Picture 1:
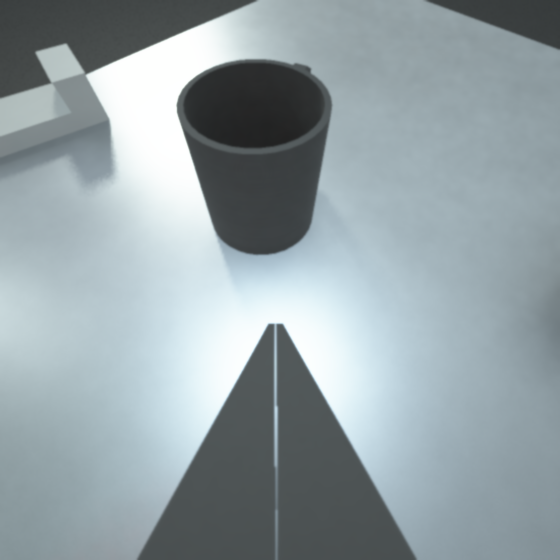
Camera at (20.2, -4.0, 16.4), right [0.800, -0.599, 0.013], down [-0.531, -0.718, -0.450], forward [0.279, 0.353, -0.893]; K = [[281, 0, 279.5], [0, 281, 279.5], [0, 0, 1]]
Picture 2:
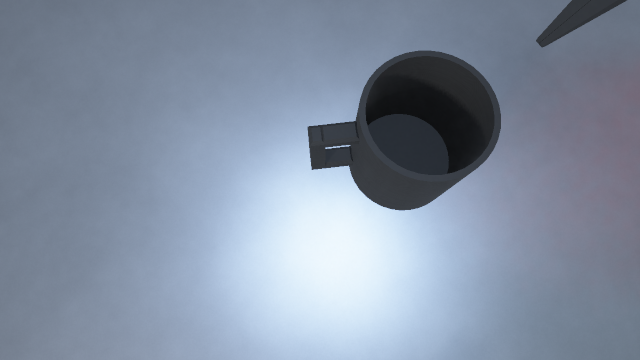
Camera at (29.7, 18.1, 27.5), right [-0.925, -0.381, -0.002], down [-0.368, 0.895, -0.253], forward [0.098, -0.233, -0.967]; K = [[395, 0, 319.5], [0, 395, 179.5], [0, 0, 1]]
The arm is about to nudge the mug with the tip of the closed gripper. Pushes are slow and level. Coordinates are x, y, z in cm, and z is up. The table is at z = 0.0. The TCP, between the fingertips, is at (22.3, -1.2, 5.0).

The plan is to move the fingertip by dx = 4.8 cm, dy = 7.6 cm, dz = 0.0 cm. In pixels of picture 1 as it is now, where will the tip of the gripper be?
(264, 172)

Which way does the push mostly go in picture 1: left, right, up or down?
up

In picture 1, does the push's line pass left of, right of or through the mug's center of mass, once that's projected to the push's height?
Through it

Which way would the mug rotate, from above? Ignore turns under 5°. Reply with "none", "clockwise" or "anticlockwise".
none
